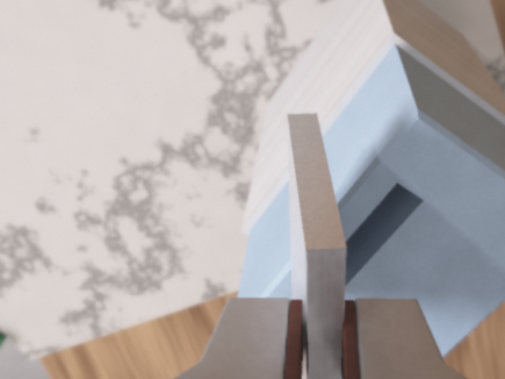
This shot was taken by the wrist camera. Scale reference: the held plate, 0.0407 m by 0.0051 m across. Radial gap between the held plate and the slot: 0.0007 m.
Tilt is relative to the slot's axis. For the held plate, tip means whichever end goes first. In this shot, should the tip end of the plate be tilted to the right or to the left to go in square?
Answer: It should be tilted to the right.
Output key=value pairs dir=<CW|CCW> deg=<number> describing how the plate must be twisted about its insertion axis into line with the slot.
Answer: dir=CW deg=36
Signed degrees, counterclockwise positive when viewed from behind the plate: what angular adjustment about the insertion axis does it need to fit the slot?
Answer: -36
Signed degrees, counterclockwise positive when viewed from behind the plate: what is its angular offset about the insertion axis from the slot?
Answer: +36
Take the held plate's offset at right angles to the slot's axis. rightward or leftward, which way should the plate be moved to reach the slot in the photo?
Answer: rightward
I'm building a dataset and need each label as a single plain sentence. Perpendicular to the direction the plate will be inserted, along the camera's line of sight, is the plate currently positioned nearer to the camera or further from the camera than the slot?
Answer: It is positioned nearer to the camera.
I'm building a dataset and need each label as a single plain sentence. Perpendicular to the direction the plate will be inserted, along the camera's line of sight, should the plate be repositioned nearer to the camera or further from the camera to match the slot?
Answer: It should be repositioned further from the camera.
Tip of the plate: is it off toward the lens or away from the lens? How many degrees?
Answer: Toward the lens, 5°
